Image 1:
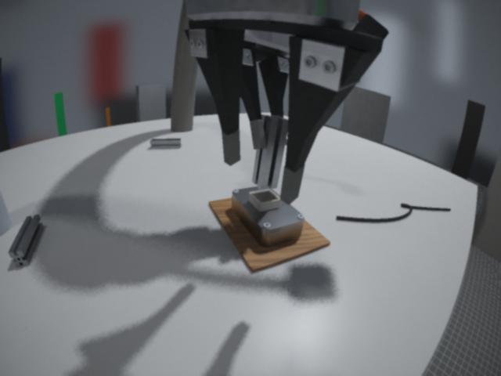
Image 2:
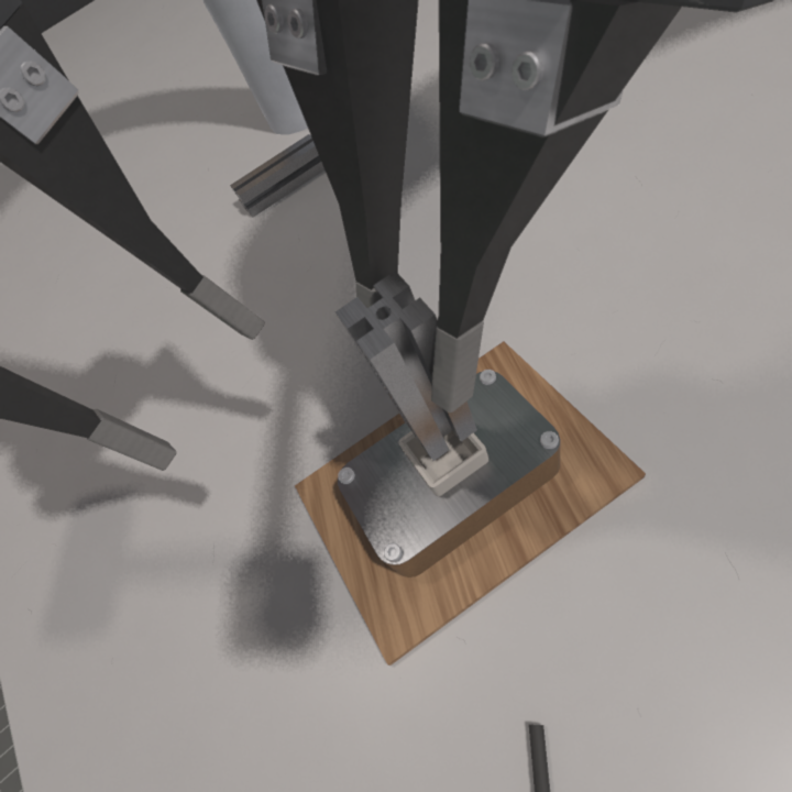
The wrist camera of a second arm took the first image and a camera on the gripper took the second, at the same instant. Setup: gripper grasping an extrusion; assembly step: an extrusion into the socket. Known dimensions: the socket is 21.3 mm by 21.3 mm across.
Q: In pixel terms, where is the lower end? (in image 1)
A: (264, 184)
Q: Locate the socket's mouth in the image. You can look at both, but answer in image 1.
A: (265, 195)
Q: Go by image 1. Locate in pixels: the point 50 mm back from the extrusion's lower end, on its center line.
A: (271, 139)
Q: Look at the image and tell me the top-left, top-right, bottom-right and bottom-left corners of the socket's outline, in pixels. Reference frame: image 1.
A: (251, 192), (268, 189), (278, 198), (261, 202)
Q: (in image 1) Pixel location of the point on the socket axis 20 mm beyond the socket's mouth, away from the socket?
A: (266, 178)
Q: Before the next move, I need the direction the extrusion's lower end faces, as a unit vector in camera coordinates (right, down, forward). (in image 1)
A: [-0.12, 0.88, 0.45]
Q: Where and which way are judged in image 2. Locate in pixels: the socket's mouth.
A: (440, 445)
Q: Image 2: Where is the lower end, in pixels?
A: (440, 426)
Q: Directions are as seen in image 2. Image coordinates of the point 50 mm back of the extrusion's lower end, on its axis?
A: (406, 358)
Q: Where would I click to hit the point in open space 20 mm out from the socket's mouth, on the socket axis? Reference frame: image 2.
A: (429, 421)
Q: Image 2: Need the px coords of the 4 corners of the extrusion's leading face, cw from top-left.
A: (405, 422), (447, 393), (477, 430), (433, 461)
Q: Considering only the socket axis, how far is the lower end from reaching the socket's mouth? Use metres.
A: 0.0116 m
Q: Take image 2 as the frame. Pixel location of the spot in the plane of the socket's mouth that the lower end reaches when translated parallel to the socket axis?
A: (446, 440)
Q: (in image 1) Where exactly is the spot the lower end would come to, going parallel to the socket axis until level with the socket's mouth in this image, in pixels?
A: (263, 194)
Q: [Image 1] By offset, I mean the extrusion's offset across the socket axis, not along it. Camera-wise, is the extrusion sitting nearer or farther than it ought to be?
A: farther
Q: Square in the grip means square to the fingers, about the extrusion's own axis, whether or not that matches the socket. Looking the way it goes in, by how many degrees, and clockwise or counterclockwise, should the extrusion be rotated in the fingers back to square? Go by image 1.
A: It should be rotated 16° counterclockwise back to square.
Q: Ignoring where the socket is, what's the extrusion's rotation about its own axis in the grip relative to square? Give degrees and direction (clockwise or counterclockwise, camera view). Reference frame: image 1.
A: 16° clockwise
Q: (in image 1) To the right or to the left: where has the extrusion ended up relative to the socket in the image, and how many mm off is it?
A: To the left, 2.0 mm
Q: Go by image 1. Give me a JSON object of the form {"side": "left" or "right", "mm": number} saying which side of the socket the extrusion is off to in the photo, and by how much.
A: {"side": "left", "mm": 2.0}
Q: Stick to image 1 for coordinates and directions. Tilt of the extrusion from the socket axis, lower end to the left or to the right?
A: left
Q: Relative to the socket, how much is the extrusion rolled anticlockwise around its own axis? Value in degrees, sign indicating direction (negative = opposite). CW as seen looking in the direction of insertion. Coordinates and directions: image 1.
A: -1
